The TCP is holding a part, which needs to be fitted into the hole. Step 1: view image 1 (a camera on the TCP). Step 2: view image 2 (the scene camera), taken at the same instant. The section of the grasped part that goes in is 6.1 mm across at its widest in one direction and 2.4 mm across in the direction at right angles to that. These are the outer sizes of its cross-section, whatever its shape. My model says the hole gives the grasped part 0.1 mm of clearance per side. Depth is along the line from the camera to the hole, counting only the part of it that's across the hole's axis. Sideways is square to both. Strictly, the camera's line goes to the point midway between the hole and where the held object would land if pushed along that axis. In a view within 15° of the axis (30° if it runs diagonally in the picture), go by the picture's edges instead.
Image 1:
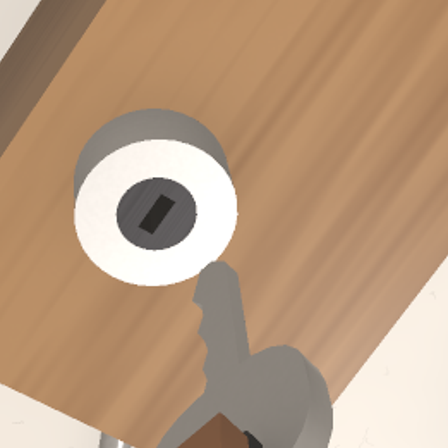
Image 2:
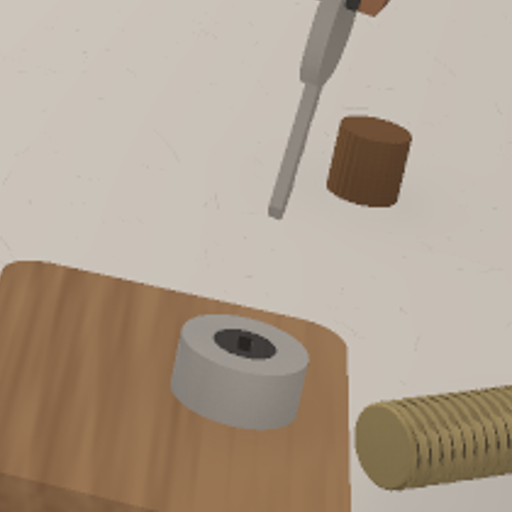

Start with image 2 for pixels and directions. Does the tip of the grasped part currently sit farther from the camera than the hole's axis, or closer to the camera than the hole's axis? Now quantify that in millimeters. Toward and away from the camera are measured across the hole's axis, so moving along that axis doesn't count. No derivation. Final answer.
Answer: closer, 9 mm
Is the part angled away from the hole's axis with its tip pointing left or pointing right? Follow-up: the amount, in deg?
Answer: left, 4 degrees
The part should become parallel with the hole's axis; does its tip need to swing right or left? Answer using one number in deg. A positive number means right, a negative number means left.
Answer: 4
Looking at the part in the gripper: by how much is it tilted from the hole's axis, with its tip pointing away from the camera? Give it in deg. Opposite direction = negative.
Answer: 0
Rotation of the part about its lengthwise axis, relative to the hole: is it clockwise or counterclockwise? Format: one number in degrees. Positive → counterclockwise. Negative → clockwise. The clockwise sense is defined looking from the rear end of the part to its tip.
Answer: -14
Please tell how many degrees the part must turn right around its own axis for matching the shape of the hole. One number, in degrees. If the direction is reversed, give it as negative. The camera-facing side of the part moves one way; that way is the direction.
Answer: 14
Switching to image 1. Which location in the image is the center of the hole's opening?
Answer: x=156, y=214
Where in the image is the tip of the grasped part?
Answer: x=211, y=272
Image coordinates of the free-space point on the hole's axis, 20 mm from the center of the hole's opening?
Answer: x=166, y=281
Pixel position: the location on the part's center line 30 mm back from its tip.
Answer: x=226, y=402
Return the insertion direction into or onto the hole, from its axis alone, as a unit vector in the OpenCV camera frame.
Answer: [-0.16, -0.34, 0.93]
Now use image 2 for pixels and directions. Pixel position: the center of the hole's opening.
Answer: x=244, y=344
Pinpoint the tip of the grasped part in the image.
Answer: x=275, y=216
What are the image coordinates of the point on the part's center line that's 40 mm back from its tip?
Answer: x=333, y=21
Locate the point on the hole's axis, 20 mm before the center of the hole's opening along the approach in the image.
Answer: x=265, y=251
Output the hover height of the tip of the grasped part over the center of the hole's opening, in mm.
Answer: 31 mm
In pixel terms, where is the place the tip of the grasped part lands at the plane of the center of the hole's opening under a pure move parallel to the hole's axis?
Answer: x=243, y=364
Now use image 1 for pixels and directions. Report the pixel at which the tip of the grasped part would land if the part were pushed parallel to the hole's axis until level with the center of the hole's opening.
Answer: x=190, y=167
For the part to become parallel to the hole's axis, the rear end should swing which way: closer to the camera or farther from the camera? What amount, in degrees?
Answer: farther, 3 degrees
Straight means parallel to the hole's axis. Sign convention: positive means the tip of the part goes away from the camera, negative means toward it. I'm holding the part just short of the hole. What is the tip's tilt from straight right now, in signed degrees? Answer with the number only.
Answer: 3
